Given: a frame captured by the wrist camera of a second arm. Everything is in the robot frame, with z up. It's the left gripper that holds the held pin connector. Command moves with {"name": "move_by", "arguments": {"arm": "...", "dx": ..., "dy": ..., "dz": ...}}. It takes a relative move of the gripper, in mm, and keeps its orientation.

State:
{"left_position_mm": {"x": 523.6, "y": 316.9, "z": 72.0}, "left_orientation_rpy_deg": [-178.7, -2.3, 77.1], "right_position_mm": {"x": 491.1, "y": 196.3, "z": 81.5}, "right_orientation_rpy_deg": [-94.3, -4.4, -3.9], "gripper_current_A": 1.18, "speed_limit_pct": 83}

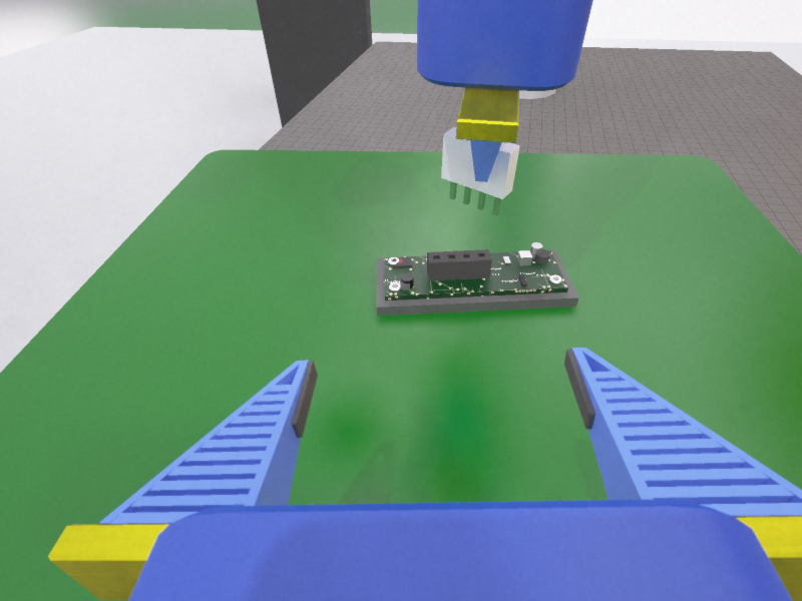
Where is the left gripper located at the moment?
{"x": 523.6, "y": 316.9, "z": 72.0}
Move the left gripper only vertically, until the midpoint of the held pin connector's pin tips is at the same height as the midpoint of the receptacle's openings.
{"name": "move_by", "arguments": {"arm": "left", "dx": 0.0, "dy": 0.0, "dz": -29.9}}
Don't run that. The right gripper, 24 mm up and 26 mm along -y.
{"name": "move_by", "arguments": {"arm": "right", "dx": 0.0, "dy": -26.0, "dz": 24.0}}
